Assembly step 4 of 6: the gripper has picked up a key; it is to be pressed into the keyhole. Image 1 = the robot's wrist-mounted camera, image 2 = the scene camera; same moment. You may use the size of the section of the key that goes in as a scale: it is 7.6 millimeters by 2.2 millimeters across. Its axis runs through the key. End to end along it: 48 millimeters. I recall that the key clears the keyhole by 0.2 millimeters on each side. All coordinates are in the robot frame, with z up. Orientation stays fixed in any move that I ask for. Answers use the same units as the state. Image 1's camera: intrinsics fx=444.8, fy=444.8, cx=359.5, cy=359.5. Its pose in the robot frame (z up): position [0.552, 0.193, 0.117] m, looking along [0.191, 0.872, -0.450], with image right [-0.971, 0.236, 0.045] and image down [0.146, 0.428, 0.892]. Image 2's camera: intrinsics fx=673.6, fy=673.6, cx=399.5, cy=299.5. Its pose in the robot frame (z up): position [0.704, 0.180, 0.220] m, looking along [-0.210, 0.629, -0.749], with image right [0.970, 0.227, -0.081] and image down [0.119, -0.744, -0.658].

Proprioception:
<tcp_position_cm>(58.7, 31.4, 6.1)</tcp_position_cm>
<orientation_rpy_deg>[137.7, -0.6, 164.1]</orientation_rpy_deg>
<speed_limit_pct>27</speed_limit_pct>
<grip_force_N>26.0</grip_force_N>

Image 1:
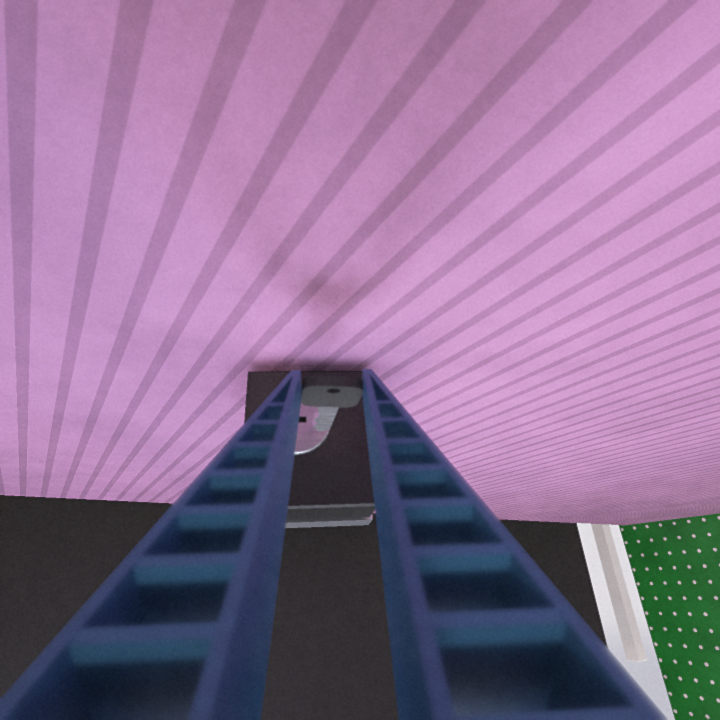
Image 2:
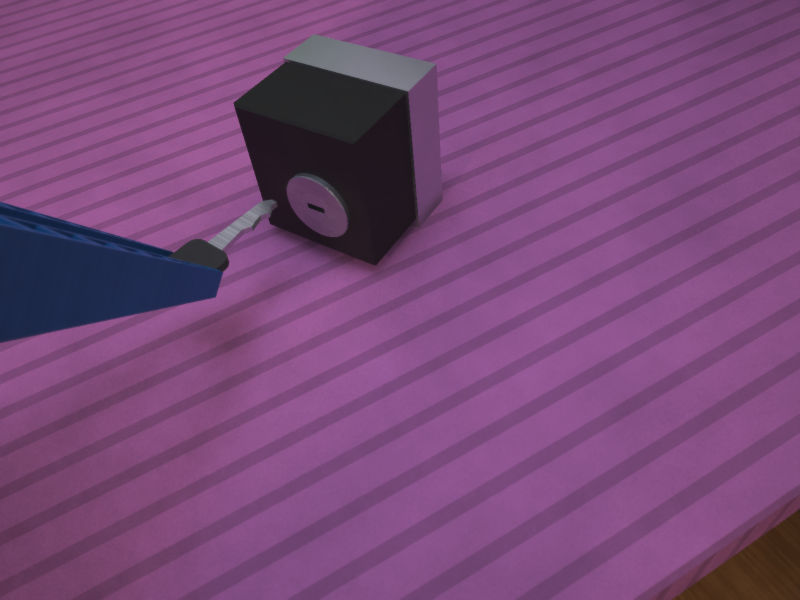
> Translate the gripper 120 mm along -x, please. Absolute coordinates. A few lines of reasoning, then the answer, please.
Now at (58.7, 31.4, 6.1)
Move by (-12.0, 0.0, 0.0)
x: 58.7 - 12.0 = 46.7
y: 31.4 + 0.0 = 31.4
z: 6.1 + 0.0 = 6.1
So: (46.7, 31.4, 6.1)
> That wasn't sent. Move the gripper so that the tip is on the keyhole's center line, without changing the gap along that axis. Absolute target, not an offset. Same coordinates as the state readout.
(59.6, 31.1, 5.3)
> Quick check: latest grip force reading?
26.0 N
